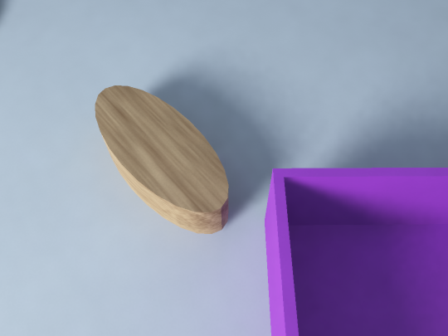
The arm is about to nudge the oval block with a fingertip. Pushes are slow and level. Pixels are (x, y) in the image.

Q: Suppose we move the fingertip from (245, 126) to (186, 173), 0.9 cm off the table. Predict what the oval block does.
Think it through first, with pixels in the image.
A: In the image, it goes mostly left.
The center of mass is at (160, 155).
The push's line passes below the center of mass.
Pushing left, below the center of mass, turns it clockwise.
Answer: It slides, and turns clockwise by about 30° (seen from above).
